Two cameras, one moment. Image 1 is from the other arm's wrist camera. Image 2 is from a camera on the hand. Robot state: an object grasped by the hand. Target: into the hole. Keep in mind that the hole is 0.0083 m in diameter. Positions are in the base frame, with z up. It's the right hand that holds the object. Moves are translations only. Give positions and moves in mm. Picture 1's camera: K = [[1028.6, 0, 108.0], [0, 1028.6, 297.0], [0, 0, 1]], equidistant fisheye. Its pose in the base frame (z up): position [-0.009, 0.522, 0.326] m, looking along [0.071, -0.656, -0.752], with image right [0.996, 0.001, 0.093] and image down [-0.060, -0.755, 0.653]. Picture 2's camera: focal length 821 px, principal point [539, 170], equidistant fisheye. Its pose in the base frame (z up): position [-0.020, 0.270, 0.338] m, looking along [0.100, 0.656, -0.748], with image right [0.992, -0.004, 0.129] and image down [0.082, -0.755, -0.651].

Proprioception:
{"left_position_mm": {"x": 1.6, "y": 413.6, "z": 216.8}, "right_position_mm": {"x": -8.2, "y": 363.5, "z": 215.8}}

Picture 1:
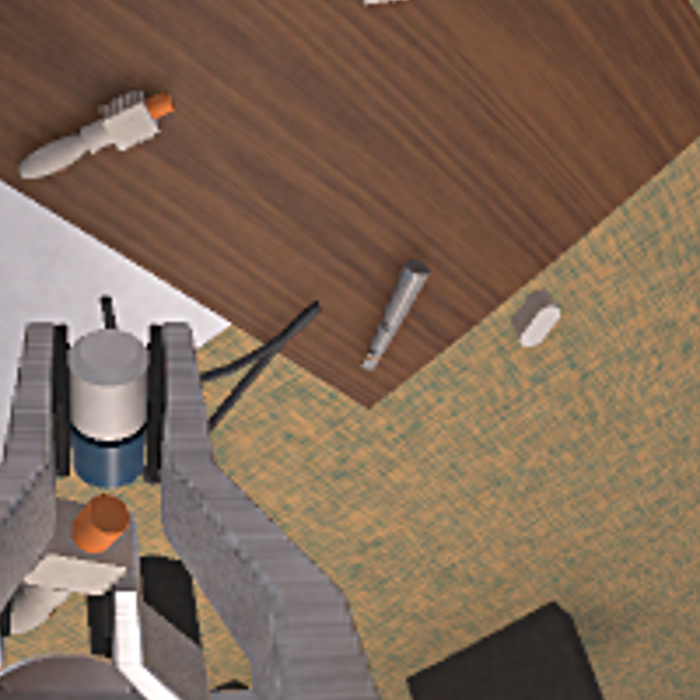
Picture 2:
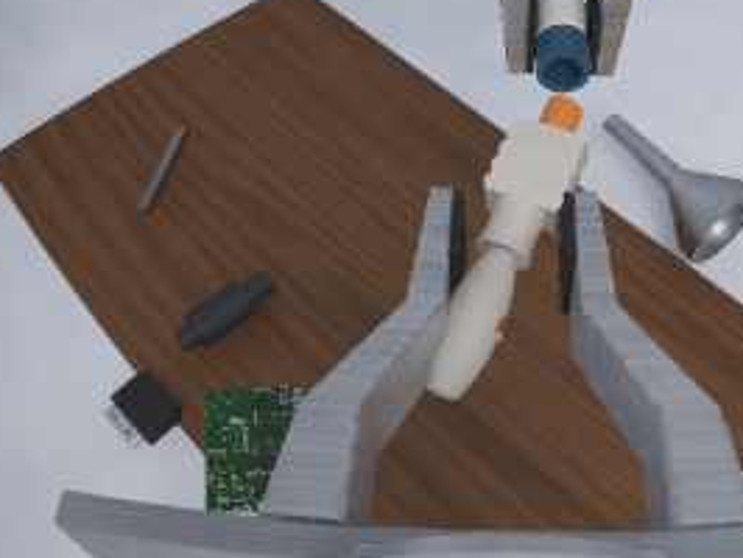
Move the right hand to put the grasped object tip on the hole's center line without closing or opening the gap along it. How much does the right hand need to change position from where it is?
{"x": 0.1, "y": 0.0, "z": -1.7}
